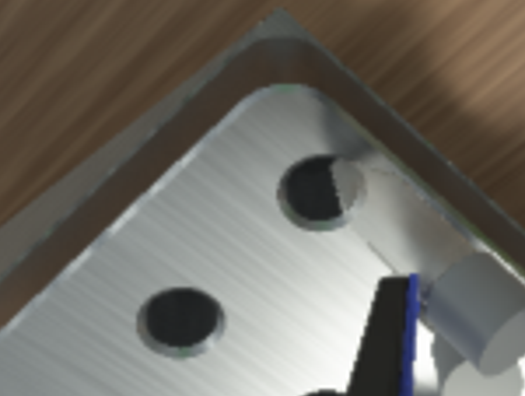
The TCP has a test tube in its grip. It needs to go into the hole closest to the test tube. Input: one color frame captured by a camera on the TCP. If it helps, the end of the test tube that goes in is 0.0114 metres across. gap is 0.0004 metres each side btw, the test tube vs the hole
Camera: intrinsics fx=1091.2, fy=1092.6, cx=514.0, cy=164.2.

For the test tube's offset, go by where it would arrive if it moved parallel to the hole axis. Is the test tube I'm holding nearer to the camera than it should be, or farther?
It's nearer than it should be.
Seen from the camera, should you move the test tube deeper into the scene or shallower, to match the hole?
Deeper
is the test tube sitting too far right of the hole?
yes
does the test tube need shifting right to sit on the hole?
no
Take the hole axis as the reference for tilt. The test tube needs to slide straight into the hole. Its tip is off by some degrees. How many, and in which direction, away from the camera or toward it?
21 degrees, toward the camera.
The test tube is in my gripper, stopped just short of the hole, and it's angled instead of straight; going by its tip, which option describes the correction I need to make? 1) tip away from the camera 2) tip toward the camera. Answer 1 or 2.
1
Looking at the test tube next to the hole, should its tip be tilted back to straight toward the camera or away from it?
Its tip should be tilted back away from the camera.
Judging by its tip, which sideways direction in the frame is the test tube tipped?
Left
